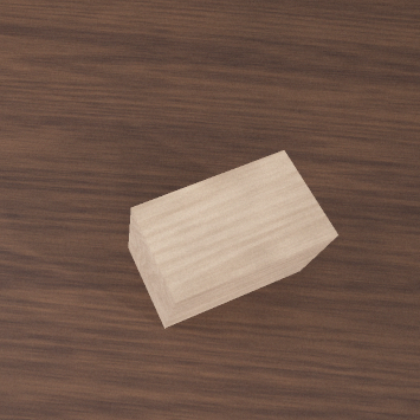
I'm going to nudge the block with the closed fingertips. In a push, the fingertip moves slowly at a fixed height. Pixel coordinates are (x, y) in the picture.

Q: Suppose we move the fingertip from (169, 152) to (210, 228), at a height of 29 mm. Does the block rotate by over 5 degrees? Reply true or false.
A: false
